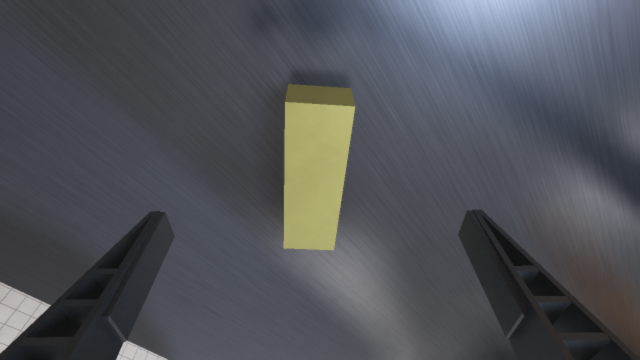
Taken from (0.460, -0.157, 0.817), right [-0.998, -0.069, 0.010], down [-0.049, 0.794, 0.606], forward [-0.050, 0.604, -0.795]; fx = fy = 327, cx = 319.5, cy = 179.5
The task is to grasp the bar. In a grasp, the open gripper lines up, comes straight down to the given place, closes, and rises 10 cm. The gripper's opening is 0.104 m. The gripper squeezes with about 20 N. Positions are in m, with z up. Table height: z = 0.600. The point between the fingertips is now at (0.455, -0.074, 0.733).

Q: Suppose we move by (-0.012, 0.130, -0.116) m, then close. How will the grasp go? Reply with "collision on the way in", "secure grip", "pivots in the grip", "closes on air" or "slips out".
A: secure grip

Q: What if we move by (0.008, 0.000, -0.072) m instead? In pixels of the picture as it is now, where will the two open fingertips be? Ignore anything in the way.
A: (202, 126) and (398, 126)

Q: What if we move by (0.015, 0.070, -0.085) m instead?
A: (213, 207) and (363, 207)

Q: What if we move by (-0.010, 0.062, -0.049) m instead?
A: (239, 239) and (415, 238)

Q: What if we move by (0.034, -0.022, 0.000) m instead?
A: (43, 168) and (378, 167)
